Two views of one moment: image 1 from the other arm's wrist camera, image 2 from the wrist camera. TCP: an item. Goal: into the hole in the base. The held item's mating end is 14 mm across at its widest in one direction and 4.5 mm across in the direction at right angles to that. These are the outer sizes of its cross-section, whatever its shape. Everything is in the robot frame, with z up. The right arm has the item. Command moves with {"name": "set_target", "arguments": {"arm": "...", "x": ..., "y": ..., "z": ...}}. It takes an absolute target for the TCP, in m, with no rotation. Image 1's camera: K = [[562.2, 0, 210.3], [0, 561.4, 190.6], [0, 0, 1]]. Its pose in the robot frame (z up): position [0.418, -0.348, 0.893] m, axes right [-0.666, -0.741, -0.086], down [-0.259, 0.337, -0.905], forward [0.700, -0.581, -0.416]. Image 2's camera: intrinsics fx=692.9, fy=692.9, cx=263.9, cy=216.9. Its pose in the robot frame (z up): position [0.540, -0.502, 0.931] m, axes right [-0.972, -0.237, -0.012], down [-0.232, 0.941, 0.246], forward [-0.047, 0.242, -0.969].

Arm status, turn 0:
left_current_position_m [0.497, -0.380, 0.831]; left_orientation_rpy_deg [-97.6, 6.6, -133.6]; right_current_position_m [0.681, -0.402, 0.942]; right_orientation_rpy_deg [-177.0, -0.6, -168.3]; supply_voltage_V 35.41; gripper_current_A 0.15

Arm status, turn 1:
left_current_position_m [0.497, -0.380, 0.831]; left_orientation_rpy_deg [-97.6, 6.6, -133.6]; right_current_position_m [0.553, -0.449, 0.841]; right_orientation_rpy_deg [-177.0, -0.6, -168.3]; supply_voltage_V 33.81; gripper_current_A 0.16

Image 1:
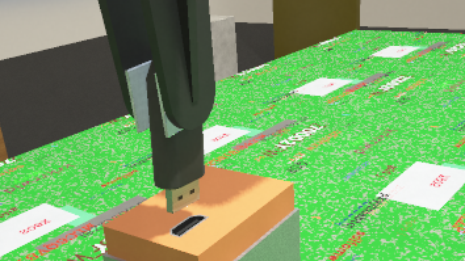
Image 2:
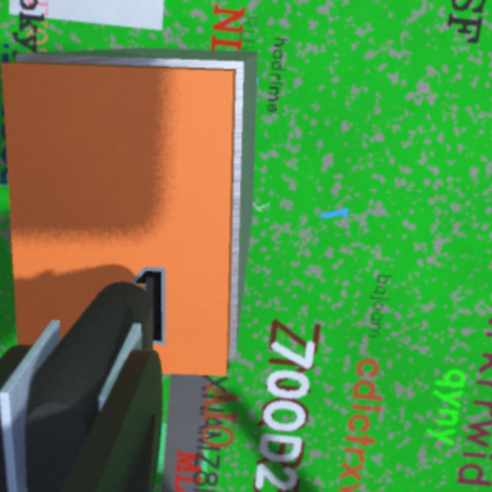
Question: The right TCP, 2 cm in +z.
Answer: {"name": "set_target", "arguments": {"arm": "right", "x": 0.553, "y": -0.449, "z": 0.861}}
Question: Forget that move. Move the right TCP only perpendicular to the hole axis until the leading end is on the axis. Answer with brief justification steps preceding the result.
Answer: Now at [0.553, -0.449, 0.841]
Move by [-0.002, 0.000, 0.000]
x: 0.553 - 0.002 = 0.551
y: -0.449 + 0.000 = -0.449
z: 0.841 + 0.000 = 0.841
Answer: {"name": "set_target", "arguments": {"arm": "right", "x": 0.551, "y": -0.449, "z": 0.841}}
